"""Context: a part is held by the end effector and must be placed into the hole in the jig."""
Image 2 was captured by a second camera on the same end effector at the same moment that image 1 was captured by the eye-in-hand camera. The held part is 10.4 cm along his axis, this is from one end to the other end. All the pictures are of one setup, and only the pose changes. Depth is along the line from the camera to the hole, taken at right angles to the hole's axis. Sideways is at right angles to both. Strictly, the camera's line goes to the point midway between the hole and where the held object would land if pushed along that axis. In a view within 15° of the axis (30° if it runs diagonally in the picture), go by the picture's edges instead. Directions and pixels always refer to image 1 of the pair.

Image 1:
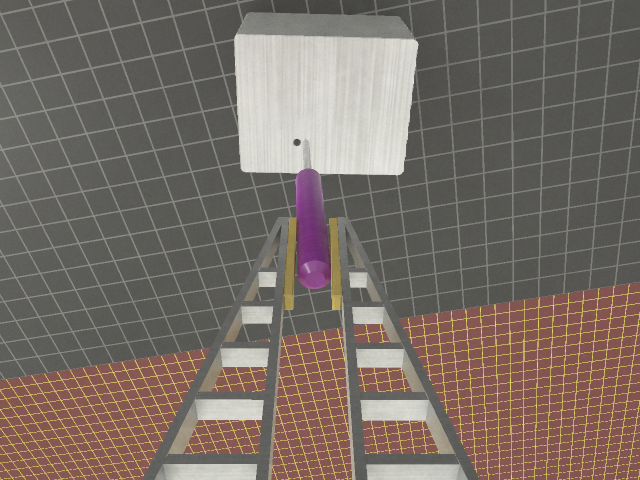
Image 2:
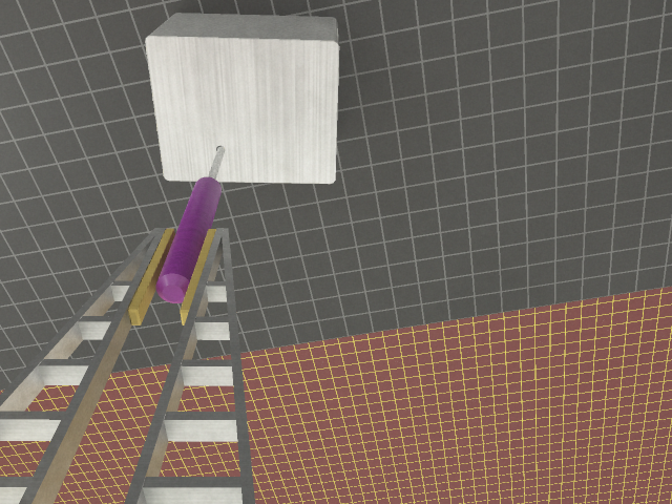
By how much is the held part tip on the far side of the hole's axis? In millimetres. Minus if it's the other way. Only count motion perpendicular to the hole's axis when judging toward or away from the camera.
-8.3

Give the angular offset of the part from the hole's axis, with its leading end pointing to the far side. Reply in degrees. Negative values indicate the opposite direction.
1.4

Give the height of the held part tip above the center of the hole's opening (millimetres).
16.3

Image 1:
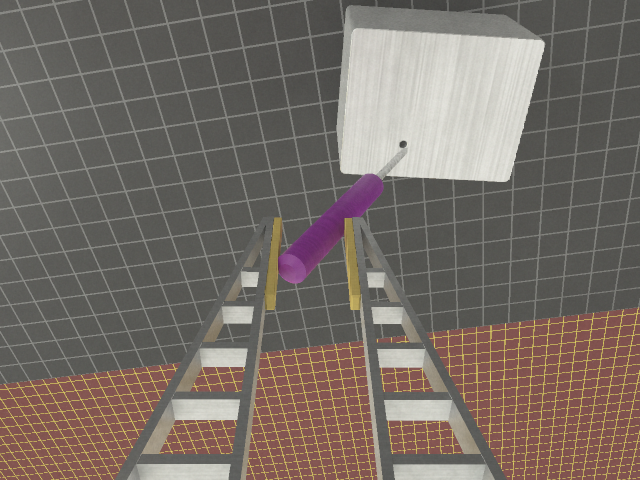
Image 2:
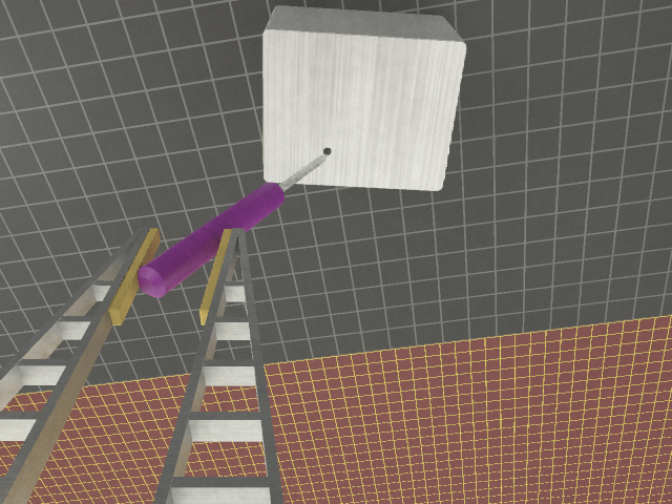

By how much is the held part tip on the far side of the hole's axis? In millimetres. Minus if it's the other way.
-2.8

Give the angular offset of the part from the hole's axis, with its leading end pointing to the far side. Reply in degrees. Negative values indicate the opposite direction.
12.6

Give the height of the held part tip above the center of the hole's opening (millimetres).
10.9

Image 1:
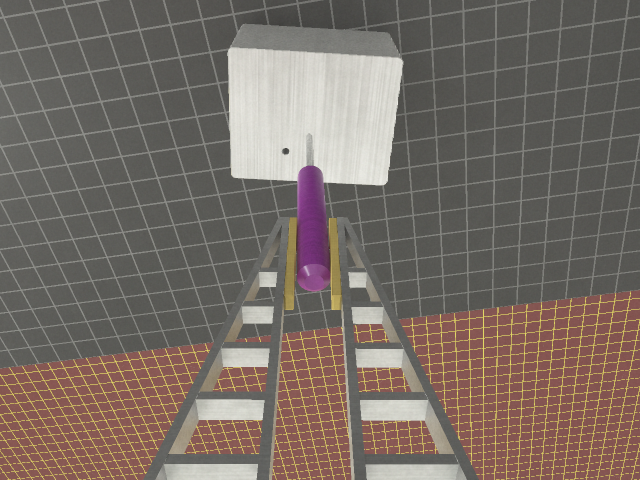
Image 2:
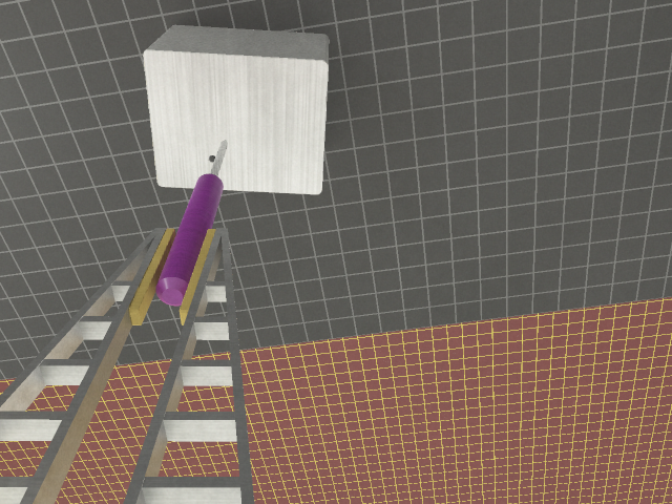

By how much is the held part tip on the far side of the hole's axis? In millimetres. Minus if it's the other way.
-19.6

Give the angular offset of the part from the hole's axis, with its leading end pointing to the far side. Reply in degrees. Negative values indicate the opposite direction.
-0.2

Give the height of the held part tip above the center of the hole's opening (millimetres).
24.4

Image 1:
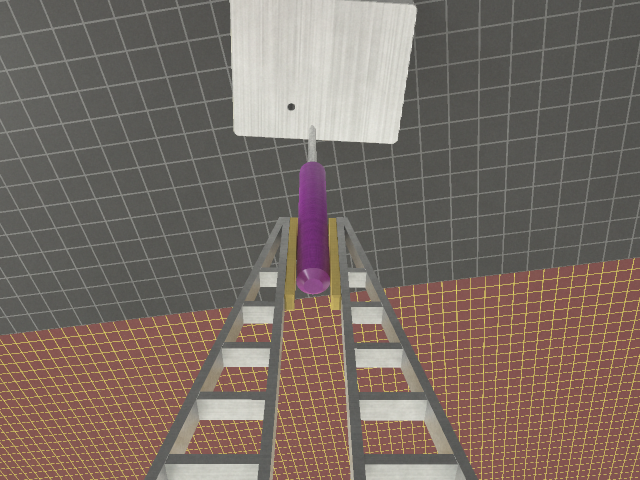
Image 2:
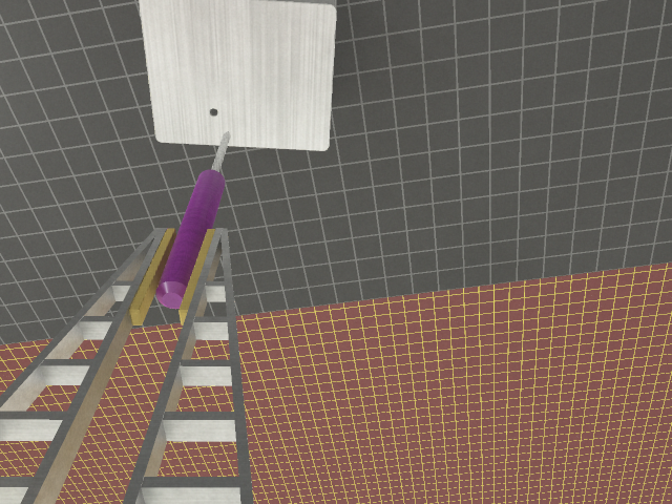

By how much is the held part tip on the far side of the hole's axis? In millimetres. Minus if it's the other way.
-1.7

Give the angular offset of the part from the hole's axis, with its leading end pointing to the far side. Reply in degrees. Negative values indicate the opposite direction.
-0.1

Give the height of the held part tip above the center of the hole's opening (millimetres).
22.2

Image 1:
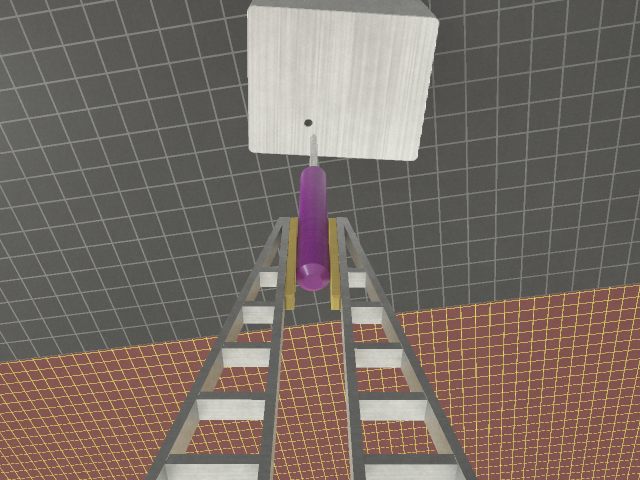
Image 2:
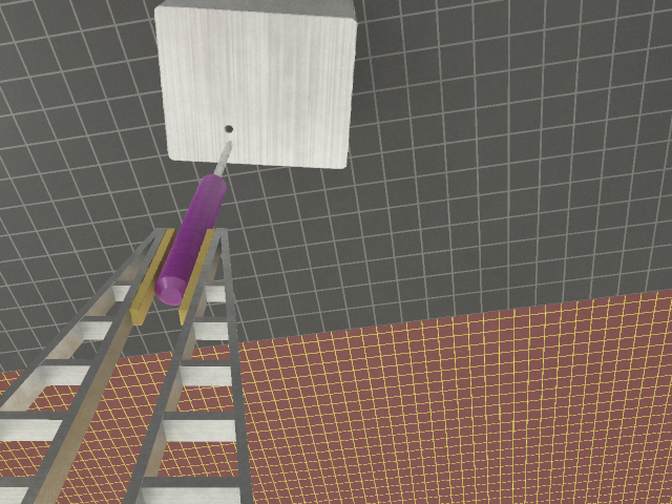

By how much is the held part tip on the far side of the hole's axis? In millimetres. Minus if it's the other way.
0.6

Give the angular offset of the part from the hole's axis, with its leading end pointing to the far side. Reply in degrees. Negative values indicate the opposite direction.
0.0

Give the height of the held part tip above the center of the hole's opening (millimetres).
11.2
